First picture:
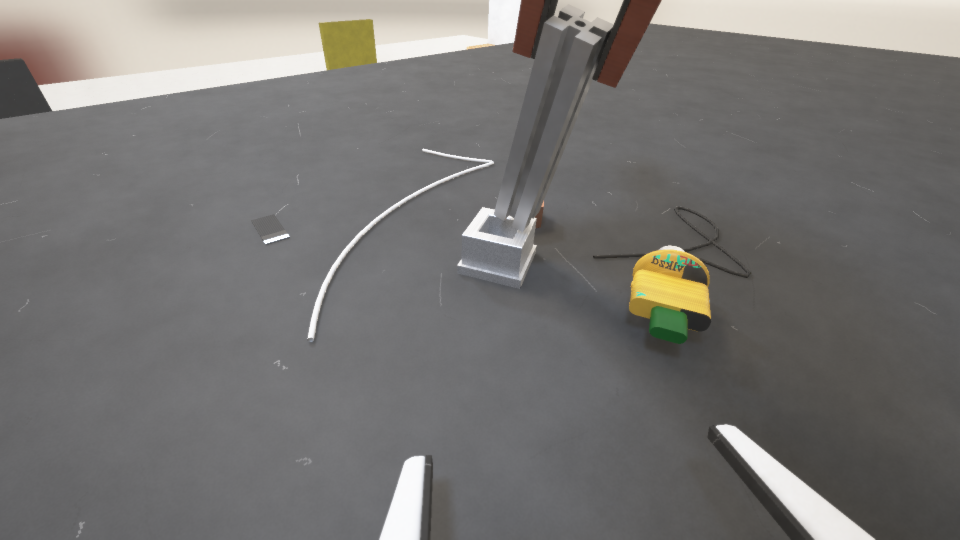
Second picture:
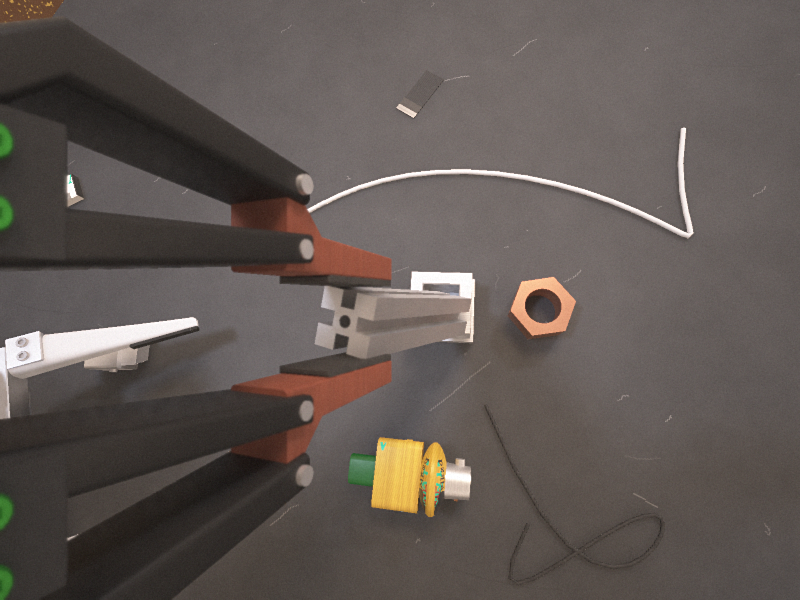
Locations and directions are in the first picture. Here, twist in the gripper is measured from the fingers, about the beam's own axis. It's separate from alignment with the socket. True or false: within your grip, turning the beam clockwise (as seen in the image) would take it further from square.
True

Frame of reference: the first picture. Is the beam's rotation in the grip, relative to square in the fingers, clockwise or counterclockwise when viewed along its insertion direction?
Clockwise

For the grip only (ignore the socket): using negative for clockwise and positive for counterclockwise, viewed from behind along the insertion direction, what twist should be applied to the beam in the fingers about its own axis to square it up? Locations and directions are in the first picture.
11.9°

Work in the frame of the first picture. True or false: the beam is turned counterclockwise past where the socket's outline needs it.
False

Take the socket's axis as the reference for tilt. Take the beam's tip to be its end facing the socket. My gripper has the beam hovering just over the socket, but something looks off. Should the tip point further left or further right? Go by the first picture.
Further right.

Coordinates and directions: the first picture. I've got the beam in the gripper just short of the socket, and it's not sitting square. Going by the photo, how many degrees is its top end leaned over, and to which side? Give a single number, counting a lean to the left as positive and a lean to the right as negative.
-8.3°

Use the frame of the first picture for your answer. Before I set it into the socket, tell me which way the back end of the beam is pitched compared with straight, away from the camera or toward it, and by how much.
Toward the camera by 19.8°

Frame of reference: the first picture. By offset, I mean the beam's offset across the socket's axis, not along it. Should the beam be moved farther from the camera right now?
No

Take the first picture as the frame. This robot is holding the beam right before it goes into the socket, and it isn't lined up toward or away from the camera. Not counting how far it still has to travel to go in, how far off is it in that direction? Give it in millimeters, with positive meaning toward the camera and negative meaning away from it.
-4 mm

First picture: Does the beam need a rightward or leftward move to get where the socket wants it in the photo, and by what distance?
Leftward, 9 mm

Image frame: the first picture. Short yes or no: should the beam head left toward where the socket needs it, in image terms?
Yes

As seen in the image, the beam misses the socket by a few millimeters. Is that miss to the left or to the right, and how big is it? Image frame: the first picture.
To the right, 9 mm
